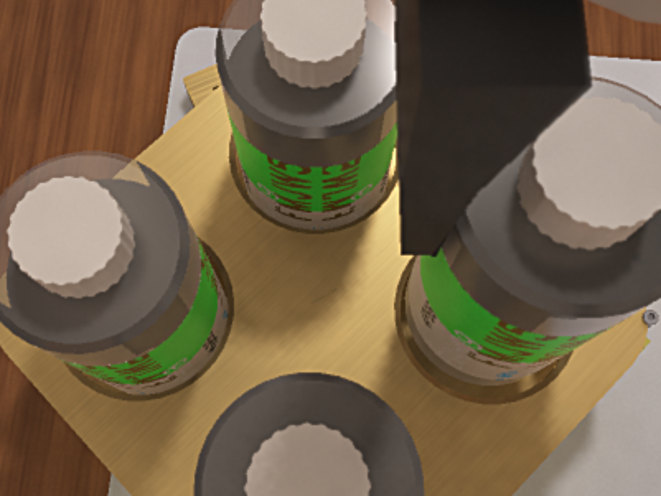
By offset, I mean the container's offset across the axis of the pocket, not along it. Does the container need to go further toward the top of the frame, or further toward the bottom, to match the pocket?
Further toward the bottom
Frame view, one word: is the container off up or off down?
up
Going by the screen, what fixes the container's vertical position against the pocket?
Bring it lower
